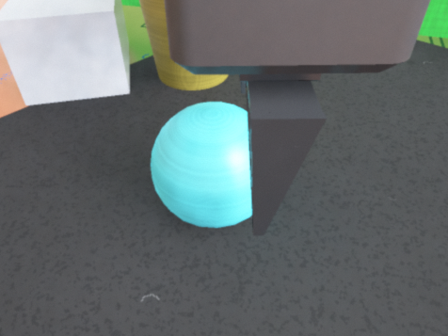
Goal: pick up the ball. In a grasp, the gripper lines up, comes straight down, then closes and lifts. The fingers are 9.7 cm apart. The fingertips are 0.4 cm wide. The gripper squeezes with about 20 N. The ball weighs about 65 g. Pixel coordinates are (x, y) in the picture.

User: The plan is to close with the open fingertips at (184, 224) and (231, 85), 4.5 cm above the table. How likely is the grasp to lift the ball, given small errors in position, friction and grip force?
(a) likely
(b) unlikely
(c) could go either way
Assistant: c
